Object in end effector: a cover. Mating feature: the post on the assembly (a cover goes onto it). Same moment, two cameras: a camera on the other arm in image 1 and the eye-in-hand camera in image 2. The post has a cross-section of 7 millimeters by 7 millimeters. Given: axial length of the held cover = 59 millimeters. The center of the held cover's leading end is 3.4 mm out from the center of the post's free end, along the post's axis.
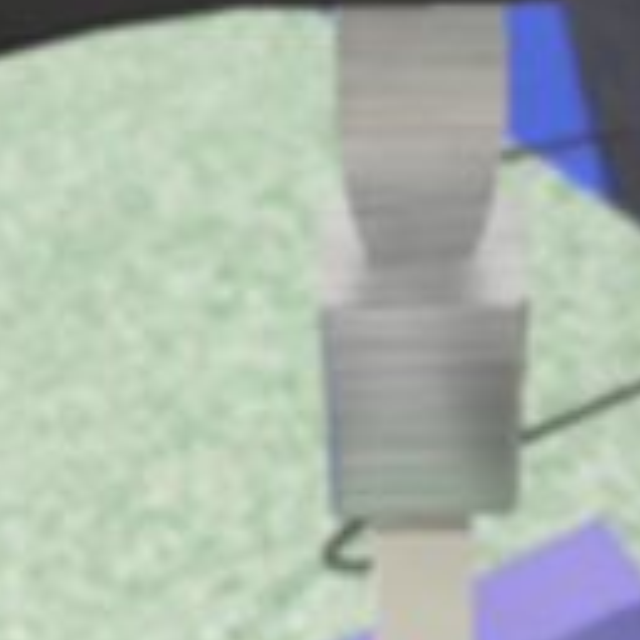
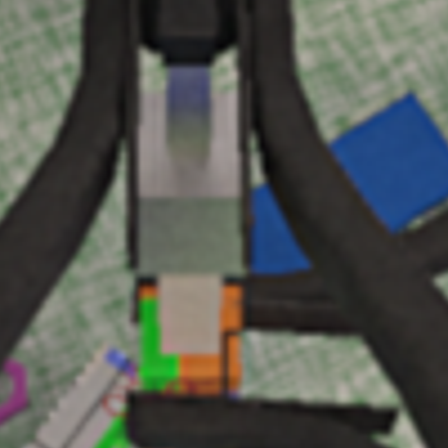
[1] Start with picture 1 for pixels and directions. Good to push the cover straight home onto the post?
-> Yes. It's lined up and straight, so slide it straight on.
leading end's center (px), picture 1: (420, 460)
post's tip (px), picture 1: (420, 500)
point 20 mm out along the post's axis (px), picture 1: (419, 244)
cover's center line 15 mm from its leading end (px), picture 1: (419, 267)
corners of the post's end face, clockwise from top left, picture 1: (369, 470), (467, 467), (473, 531), (372, 534)
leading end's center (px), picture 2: (189, 226)
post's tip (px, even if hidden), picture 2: (189, 241)
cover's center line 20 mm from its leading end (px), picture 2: (188, 124)
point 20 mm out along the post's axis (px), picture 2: (189, 142)
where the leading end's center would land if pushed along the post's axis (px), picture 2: (189, 241)
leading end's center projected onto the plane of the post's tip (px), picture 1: (420, 500)

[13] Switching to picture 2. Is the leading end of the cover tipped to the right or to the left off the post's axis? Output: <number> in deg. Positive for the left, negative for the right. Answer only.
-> 0
